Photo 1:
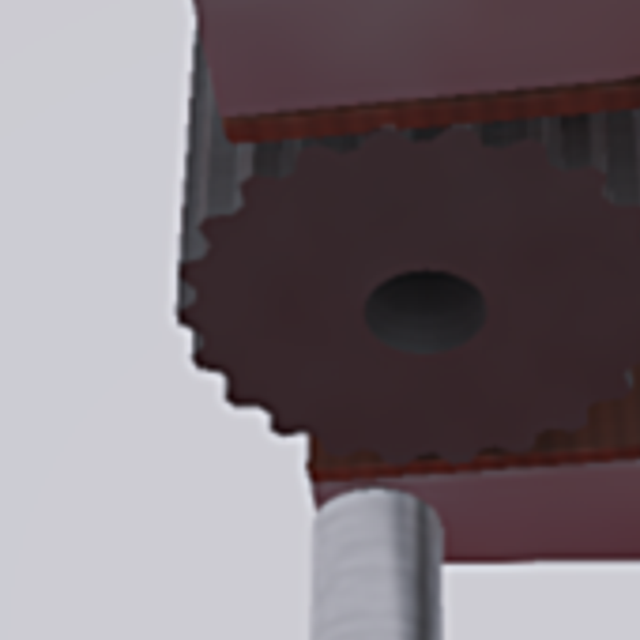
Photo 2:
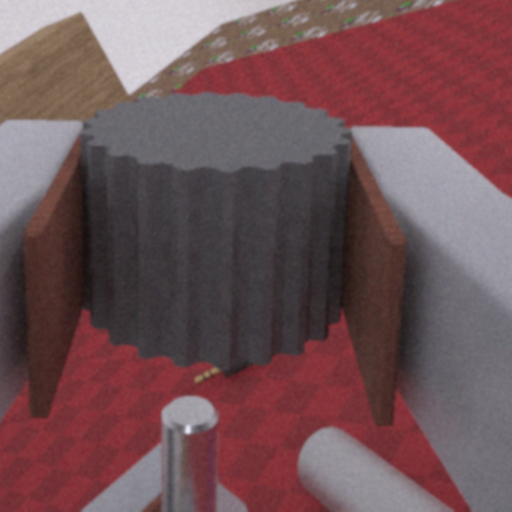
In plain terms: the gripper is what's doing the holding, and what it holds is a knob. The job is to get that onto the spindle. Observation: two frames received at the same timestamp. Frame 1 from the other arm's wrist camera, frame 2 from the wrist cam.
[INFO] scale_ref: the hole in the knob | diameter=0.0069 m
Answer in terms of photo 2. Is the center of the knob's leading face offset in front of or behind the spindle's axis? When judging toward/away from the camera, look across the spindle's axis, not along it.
In front

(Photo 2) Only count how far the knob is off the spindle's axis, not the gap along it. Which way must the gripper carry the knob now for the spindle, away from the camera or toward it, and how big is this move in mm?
Away from the camera, 2.5 mm.

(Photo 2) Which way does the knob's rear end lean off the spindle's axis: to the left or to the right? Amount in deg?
0 degrees

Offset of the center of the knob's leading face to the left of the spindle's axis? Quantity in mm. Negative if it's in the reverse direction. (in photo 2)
-2.3

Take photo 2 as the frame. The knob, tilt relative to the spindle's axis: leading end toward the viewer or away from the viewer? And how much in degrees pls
0 degrees
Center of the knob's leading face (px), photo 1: (425, 312)
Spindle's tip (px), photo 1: (376, 520)
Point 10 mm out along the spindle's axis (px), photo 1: (376, 367)
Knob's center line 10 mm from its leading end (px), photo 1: (423, 182)
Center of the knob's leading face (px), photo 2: (213, 296)
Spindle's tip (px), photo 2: (190, 410)
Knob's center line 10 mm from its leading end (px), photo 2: (214, 209)
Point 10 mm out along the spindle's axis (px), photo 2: (191, 331)
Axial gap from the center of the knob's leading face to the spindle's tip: 15.7 mm
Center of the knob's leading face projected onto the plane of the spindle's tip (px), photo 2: (210, 424)
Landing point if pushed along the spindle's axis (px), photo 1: (429, 543)
